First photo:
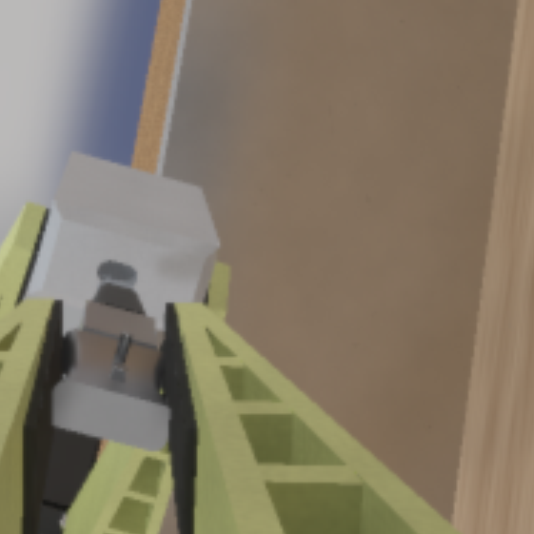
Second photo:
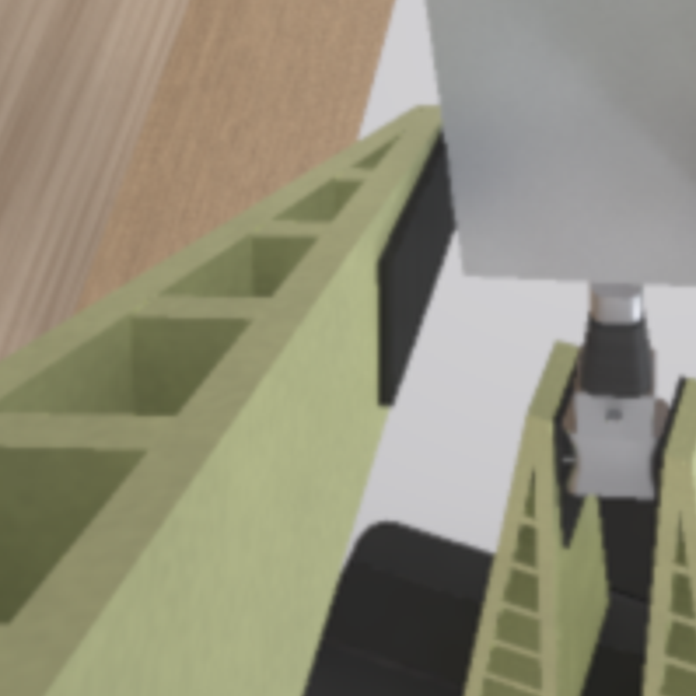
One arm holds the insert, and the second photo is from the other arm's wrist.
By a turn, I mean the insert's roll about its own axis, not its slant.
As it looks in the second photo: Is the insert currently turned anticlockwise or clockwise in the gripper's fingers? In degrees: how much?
Anticlockwise, 14.2°
